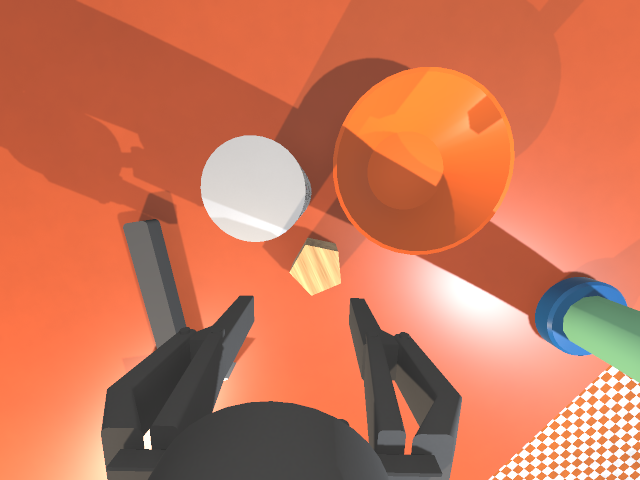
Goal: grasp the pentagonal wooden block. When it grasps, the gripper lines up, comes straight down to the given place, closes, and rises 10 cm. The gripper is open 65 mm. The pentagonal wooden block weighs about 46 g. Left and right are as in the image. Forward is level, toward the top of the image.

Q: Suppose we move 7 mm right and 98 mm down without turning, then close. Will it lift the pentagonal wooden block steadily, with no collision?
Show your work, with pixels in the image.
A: Open fingertips: (284, 268) and (345, 269)
Their height above the table: 25 mm
Way in: clear.
The fingers overlap it by 17 mm from their tips.
Width at the pads: 51 mm
Once gripped, the pads press on it head-on.
Weight: about 46 g
Center of mass: (317, 264), 5 mm horizontally from the middle of where it's gripped
The pads can hold that.
Answer: Yes

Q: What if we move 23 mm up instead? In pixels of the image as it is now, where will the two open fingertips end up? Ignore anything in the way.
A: (244, 326) and (353, 328)

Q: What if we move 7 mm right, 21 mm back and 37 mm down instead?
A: (275, 312) and (352, 314)

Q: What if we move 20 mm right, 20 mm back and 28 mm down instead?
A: (288, 317) and (369, 319)

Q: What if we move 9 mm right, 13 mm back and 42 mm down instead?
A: (277, 301) and (353, 303)

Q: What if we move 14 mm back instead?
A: (255, 328) and (349, 330)

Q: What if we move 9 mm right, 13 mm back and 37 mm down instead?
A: (276, 304) and (354, 306)

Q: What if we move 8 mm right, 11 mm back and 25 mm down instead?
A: (273, 307) and (356, 309)

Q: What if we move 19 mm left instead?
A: (225, 309) and (321, 311)
